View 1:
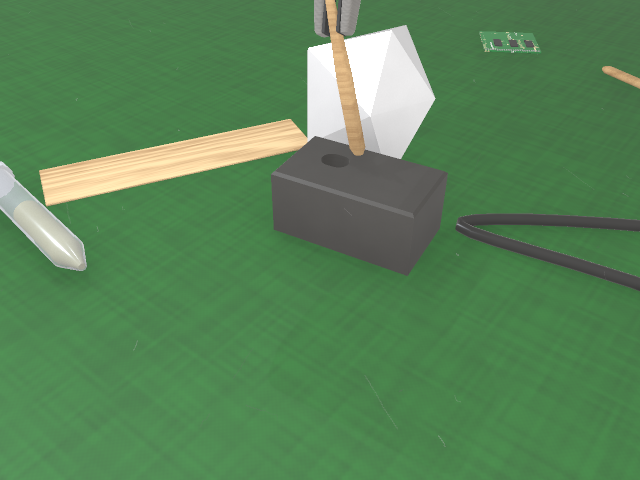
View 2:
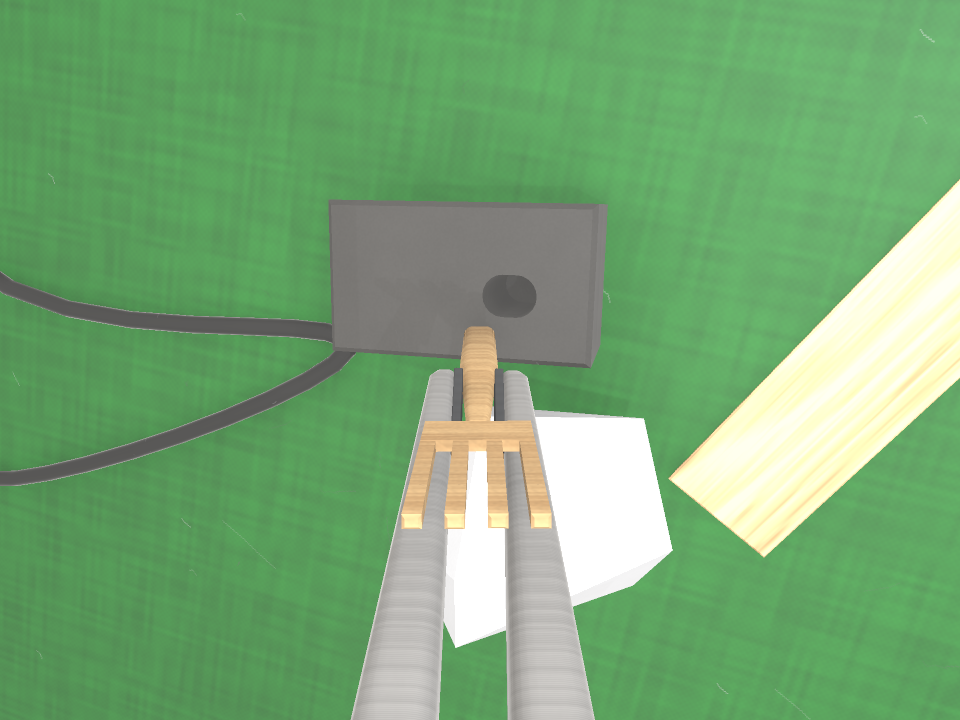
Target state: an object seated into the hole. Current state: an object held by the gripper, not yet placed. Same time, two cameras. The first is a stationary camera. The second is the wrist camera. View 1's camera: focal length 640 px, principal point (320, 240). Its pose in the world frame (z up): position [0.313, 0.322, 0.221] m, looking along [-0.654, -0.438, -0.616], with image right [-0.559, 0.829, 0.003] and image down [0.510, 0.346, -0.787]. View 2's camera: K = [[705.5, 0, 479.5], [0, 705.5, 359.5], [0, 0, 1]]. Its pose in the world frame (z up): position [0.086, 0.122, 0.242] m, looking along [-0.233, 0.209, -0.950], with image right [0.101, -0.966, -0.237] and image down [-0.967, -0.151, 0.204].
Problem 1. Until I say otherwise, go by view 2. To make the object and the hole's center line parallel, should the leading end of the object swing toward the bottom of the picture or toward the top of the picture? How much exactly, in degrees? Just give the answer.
down, 1°
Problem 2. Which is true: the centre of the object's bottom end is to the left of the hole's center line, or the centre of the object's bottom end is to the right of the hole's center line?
left
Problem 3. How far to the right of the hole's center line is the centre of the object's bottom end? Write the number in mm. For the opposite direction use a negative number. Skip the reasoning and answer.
-8.9
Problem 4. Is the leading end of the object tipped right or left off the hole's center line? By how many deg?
left, 14°
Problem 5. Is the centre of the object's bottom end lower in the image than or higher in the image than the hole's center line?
lower
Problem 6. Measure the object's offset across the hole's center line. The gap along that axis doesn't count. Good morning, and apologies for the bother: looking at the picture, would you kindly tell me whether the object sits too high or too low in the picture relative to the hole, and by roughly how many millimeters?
Too low, by 11.1 mm
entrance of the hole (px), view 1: (335, 160)
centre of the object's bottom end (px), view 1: (358, 154)
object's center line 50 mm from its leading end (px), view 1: (342, 65)
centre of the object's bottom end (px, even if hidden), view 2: (479, 332)
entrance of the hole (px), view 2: (509, 296)
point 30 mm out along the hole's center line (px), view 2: (485, 310)
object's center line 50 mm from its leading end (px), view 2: (478, 372)
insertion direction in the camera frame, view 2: [0.24, -0.20, 0.95]
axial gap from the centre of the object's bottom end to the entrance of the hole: 0.8 mm
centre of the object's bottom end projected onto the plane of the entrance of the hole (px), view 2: (480, 332)
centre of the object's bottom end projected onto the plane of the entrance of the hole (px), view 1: (358, 155)
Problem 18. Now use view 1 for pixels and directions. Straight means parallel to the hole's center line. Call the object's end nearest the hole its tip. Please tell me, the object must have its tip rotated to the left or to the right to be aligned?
To the left.
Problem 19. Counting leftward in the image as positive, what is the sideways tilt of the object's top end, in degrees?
12°
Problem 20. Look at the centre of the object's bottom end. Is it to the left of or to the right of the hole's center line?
right
